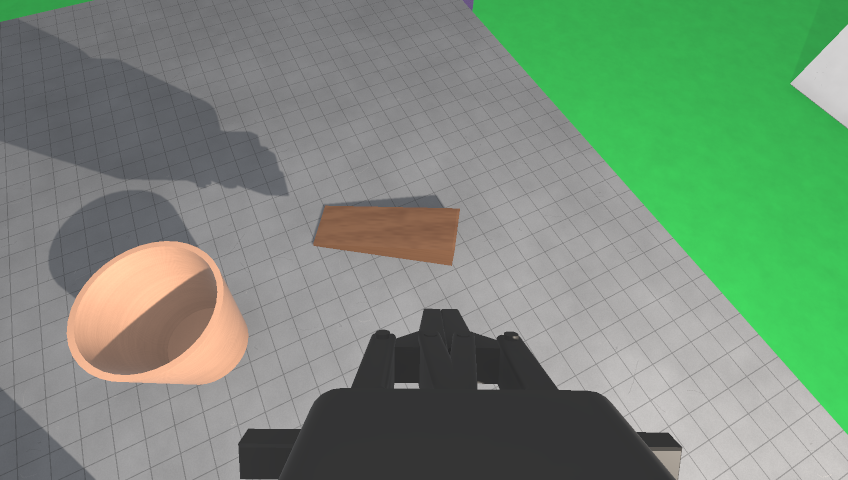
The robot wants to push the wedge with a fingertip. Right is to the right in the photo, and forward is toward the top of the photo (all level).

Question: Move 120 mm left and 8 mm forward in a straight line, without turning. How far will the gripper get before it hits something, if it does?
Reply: All the way
